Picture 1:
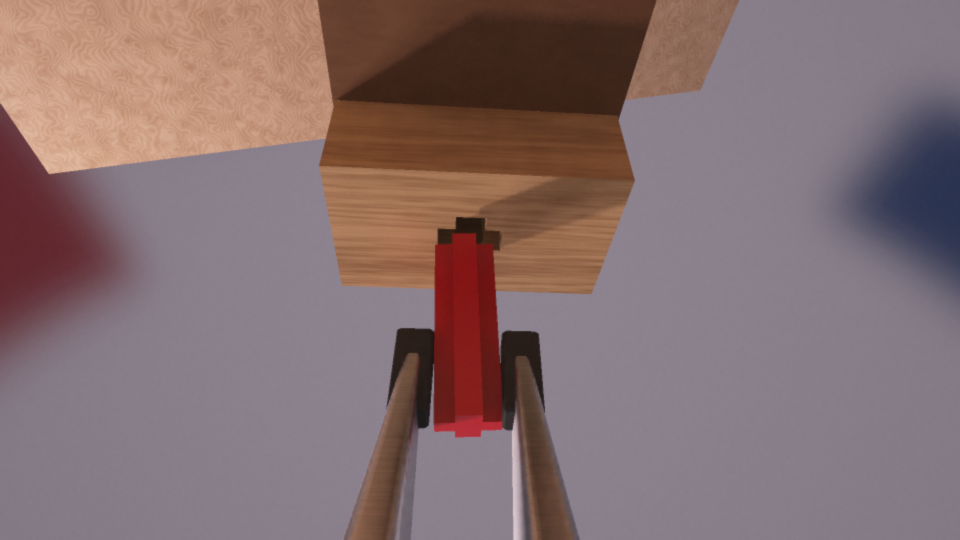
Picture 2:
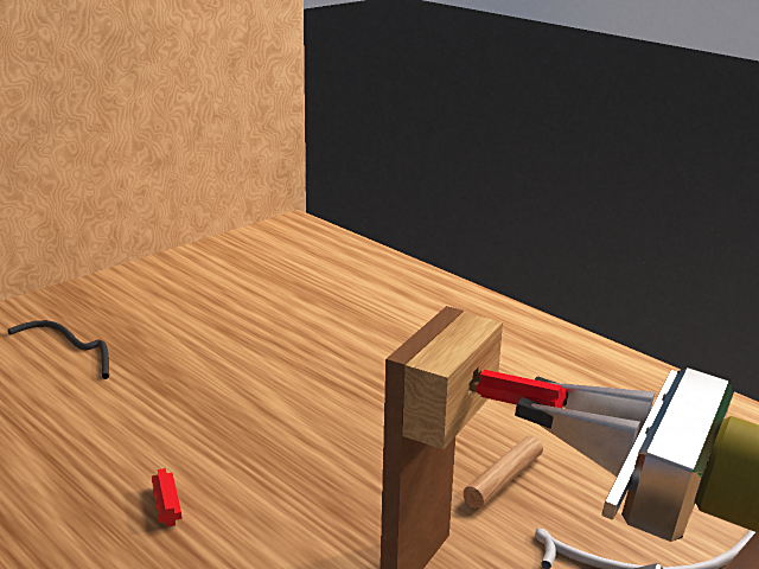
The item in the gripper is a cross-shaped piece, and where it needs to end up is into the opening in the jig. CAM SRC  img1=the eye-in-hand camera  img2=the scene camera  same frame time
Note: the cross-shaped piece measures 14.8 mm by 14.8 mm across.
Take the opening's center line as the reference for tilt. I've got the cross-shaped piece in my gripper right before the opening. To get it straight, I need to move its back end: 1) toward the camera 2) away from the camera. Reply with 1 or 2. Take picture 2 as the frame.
2

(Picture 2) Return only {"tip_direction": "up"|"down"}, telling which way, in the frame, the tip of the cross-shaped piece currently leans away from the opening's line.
{"tip_direction": "down"}

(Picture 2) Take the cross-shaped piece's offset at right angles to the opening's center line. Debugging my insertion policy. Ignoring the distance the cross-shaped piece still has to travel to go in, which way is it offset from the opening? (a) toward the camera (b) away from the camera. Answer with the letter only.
b

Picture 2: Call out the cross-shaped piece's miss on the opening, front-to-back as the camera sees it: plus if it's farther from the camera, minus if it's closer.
+1.4 mm

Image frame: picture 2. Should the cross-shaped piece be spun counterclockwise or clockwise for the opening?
Clockwise

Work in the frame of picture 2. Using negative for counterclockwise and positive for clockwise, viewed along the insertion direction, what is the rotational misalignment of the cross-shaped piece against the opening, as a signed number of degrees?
-2°
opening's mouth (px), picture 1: x=469, y=239
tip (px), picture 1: x=463, y=250
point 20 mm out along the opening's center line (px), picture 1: x=469, y=301
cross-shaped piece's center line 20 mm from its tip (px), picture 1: x=465, y=318
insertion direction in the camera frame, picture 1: [-0.01, -0.78, 0.63]
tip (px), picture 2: x=482, y=383
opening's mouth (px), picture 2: x=475, y=382
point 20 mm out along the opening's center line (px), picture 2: x=508, y=391
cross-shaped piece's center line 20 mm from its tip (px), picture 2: x=515, y=390
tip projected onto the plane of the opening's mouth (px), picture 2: x=476, y=381
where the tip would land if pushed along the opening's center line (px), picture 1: x=463, y=239
